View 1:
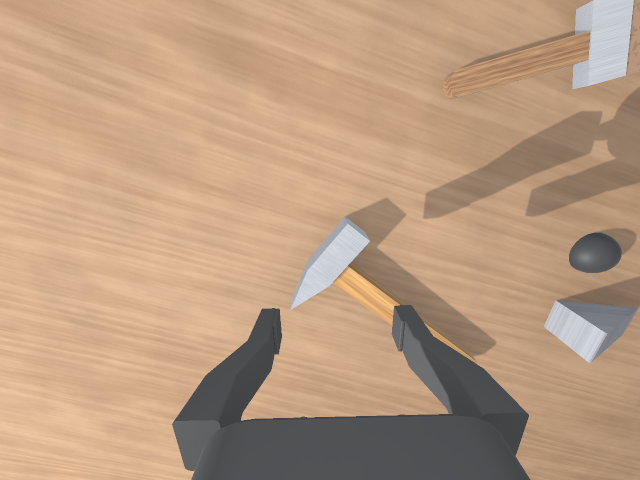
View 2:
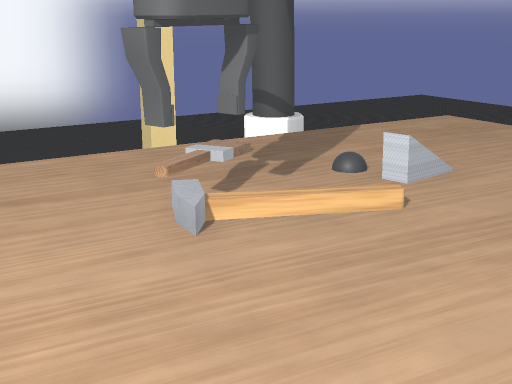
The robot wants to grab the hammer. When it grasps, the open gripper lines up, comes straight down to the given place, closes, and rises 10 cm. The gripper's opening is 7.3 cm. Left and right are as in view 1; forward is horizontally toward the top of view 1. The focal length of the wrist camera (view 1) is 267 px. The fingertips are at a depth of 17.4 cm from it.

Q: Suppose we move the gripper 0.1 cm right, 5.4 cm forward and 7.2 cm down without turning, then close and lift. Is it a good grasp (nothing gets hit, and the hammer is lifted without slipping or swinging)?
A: No

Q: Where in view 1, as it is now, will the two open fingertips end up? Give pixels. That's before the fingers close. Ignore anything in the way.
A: (290, 214) and (377, 212)

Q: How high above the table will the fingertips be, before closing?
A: 1.4 cm

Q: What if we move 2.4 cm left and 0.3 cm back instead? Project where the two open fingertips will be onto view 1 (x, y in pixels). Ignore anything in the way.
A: (244, 326) and (355, 323)

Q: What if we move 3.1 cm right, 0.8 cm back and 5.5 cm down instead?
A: (325, 290) and (410, 288)
